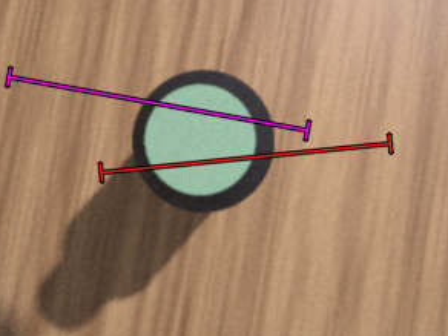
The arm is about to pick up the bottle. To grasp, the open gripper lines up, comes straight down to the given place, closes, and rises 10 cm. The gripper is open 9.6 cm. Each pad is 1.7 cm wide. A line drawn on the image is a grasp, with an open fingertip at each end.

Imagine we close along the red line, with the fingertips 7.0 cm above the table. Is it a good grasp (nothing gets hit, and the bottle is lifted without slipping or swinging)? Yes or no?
Yes
